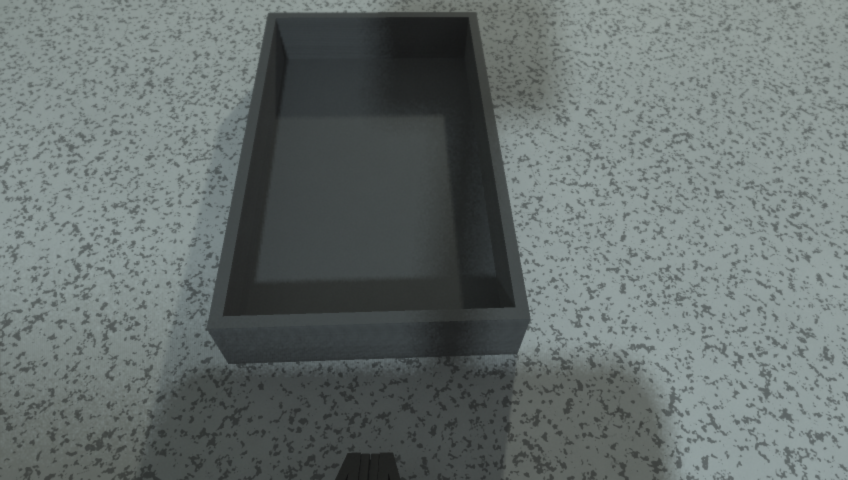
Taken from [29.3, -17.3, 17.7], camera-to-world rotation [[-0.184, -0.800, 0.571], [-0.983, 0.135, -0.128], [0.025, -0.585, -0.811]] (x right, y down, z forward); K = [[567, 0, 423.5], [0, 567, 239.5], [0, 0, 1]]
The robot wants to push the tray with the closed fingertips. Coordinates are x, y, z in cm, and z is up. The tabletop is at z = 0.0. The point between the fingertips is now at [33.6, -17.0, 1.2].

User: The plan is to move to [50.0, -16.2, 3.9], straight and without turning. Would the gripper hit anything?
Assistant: Yes.
